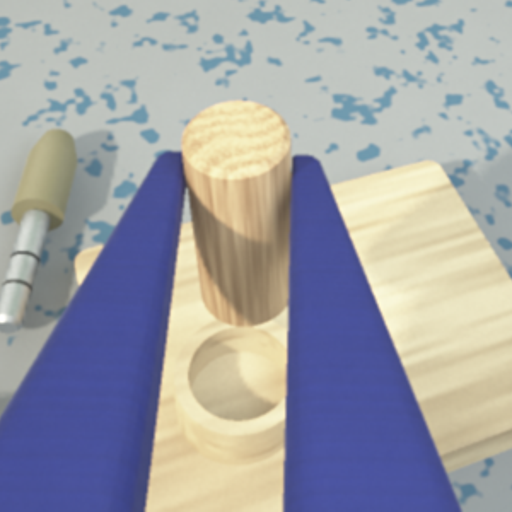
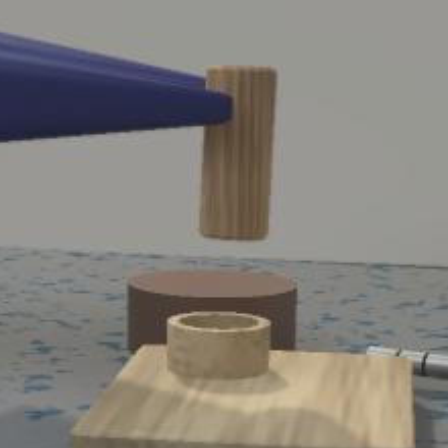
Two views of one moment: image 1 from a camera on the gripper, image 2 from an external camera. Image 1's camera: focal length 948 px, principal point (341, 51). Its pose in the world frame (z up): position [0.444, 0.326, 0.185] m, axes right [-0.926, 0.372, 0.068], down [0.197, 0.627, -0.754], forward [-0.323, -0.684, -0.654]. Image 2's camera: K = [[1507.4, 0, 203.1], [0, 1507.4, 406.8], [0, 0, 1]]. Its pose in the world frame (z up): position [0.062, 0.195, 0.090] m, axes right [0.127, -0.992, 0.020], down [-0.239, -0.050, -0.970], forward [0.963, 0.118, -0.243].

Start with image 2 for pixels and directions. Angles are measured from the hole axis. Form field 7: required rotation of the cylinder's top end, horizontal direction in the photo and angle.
Left, 2°

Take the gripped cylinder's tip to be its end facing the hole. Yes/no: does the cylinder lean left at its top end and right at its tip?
no

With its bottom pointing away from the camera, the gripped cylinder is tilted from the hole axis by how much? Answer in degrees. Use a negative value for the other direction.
-2

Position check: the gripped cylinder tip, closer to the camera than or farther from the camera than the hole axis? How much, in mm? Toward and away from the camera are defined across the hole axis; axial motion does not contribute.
3 mm closer

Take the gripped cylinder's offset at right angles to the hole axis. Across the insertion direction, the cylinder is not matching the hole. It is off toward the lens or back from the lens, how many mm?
Toward the lens, 3 mm.

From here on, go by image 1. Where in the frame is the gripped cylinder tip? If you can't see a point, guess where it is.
(247, 290)

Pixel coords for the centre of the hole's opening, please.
(240, 371)

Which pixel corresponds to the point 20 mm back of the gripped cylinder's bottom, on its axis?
(242, 217)

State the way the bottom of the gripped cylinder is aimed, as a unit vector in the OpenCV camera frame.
[-0.02, 0.76, 0.65]

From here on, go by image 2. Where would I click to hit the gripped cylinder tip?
(233, 237)

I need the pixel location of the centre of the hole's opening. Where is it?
(218, 321)

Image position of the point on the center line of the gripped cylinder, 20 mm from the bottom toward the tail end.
(237, 151)

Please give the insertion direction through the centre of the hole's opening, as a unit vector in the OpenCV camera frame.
[-0.02, 0.97, 0.24]

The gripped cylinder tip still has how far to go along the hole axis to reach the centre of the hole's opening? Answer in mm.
21 mm

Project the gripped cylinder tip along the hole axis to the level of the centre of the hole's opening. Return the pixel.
(231, 323)

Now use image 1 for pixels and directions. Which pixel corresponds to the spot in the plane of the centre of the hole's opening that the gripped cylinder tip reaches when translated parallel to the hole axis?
(247, 353)
